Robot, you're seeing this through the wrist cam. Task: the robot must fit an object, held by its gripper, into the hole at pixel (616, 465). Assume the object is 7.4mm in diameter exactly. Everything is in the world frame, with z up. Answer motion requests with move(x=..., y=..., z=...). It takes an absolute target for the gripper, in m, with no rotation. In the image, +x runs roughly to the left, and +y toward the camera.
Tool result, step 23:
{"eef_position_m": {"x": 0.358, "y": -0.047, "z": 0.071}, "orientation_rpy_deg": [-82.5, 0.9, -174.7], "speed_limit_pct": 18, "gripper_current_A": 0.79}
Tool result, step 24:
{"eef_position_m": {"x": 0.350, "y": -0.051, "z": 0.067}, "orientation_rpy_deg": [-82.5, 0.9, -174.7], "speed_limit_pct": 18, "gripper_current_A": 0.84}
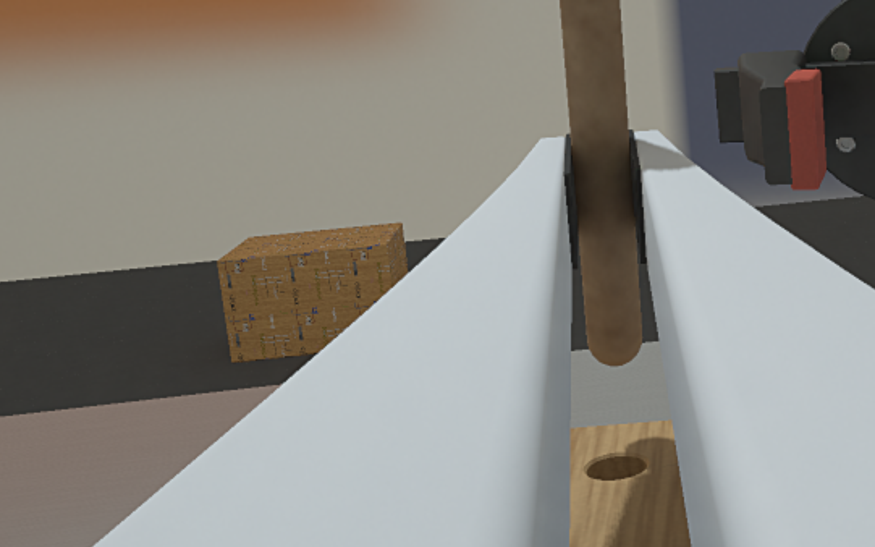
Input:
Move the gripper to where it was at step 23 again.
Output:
move(x=0.358, y=-0.047, z=0.071)
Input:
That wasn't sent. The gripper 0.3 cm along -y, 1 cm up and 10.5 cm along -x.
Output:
move(x=0.245, y=-0.054, z=0.077)
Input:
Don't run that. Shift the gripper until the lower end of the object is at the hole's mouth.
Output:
move(x=0.350, y=-0.040, z=0.057)
